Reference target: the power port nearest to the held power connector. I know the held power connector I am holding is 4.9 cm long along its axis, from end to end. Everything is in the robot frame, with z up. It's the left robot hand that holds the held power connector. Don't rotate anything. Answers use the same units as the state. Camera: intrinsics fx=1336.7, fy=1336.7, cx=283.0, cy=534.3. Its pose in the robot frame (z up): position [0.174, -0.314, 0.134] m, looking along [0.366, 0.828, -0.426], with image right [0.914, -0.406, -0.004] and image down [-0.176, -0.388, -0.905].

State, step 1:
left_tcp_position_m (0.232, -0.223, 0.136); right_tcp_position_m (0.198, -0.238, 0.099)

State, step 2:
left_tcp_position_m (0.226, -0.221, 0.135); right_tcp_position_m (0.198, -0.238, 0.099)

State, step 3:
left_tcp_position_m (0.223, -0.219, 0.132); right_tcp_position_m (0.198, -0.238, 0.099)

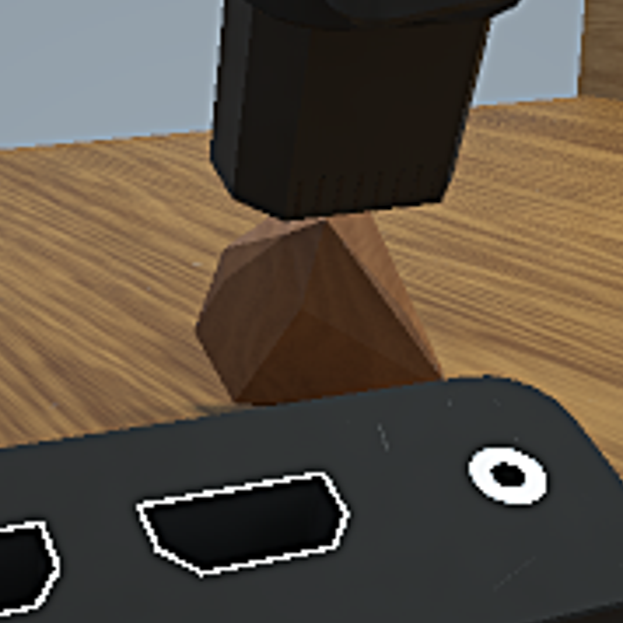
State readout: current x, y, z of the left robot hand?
(0.223, -0.219, 0.132)
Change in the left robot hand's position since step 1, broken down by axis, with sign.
(-0.009, 0.004, -0.004)
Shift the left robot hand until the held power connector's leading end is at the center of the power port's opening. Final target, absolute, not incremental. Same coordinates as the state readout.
(0.221, -0.203, 0.094)
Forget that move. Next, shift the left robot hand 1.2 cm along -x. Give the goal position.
(0.211, -0.219, 0.132)
